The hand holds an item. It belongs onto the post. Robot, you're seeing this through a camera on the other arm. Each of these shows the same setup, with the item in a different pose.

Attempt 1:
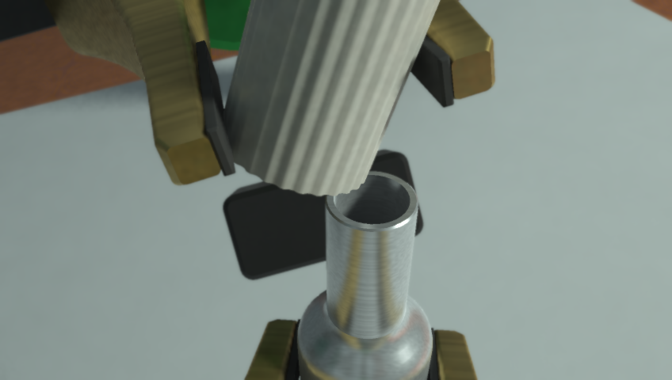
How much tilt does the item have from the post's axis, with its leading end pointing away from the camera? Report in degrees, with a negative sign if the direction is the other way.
-8

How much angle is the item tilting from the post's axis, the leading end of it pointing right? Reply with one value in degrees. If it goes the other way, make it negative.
-18

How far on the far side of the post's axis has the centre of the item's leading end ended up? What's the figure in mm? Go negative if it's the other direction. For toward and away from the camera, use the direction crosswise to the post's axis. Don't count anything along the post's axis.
1.2
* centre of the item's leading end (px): [294, 150]
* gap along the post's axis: 5.7 mm

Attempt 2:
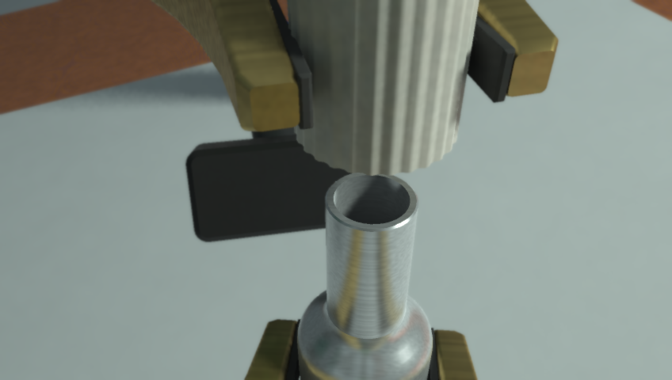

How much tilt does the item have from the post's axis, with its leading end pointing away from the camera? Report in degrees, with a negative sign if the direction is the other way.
0

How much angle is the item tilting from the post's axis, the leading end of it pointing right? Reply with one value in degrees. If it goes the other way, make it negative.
0

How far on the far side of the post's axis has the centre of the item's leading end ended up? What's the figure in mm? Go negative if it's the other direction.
0.0
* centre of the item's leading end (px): [375, 126]
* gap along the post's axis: 9.6 mm
